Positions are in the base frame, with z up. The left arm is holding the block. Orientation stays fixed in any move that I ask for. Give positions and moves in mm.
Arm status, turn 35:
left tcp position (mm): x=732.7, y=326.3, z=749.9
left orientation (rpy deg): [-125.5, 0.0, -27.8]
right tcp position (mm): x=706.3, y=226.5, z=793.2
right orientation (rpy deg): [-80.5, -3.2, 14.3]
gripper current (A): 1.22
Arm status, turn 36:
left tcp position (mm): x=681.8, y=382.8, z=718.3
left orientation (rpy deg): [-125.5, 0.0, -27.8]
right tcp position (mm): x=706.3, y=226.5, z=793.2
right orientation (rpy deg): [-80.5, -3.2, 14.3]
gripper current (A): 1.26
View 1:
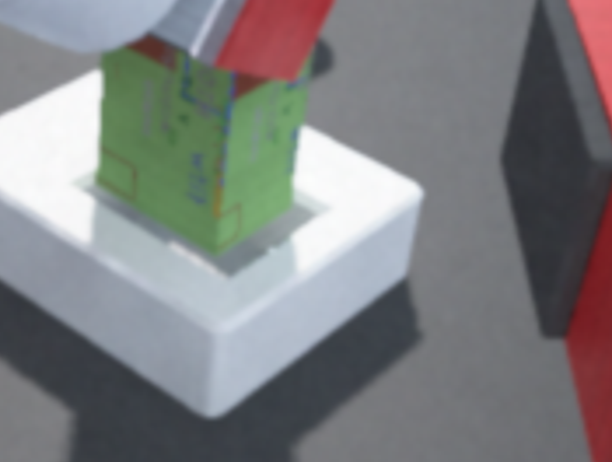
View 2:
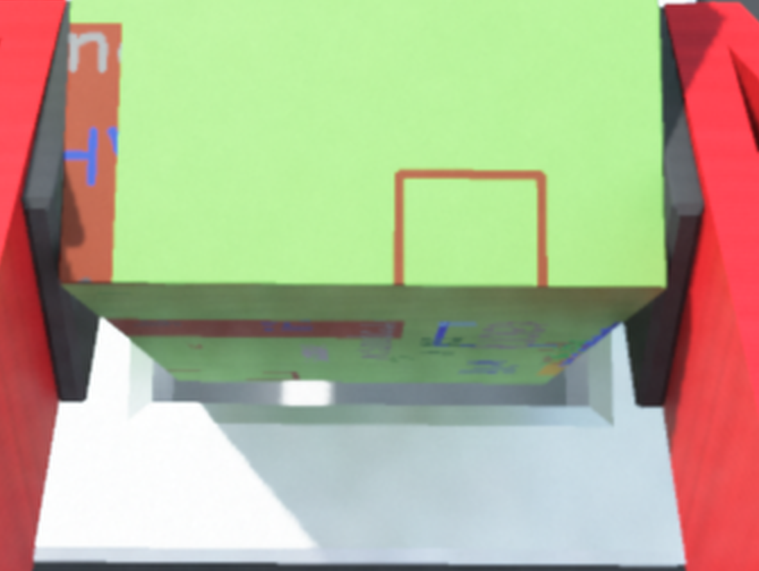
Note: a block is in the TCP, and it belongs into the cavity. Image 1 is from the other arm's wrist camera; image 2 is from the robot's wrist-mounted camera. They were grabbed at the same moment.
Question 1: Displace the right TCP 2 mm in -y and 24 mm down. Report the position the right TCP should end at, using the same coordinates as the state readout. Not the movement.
x=706.3, y=224.5, z=769.2
